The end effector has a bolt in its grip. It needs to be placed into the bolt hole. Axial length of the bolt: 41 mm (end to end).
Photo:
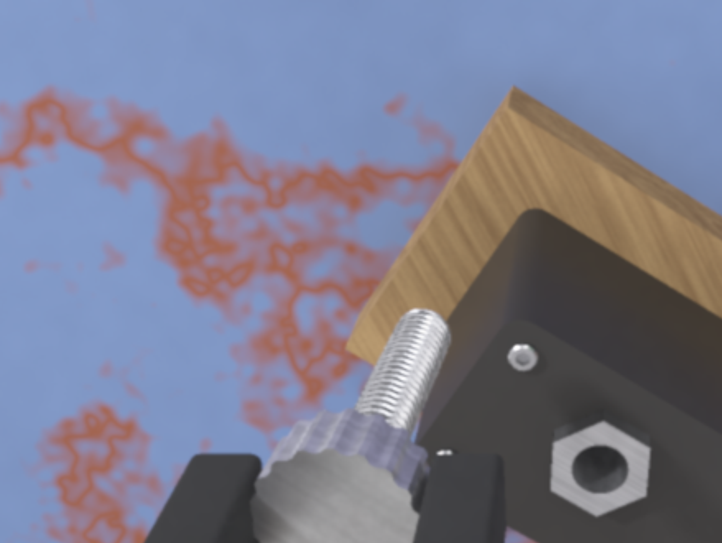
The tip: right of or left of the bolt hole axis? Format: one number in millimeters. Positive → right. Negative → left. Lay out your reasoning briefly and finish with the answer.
Tip at (424, 332), bolt hole at (600, 469)
Gap along the axis ≈ 13.7 mm
Pushed straight in, it lands at (437, 287)
Its miss has a component of 183.7 px left
Scale that way ≈ 6.42 px/mm
Offset = 183.7 / 6.42 = 28.6 mm
=> -28.6
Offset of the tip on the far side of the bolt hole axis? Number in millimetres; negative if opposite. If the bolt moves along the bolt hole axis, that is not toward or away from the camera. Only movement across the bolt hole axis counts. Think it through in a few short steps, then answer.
Tip at (424, 332), bolt hole at (600, 469)
Gap along the axis ≈ 13.7 mm
Pushed straight in, it lands at (437, 287)
Its miss has a component of 161.6 px closer to the camera
Scale that way ≈ 5.64 px/mm
Offset = 161.6 / 5.64 = 28.7 mm
=> -28.7
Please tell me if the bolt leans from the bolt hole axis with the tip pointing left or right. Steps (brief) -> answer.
Tip at (424, 332)
30 mm back along its center line: (363, 463)
If it were straight, that would be at (385, 462)
The difference has a component of 22.5 px left
At about 8.68 px/mm, that's 22.5 / 8.68 = 2.6 mm
Its tail end leans asin(2.6 / 30) = 5° that way, so its tip points right
=> Right
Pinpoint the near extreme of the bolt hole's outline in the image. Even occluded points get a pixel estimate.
(603, 445)
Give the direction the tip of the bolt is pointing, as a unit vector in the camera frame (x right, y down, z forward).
[0.10, -0.31, 0.95]
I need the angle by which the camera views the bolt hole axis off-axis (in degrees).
36°
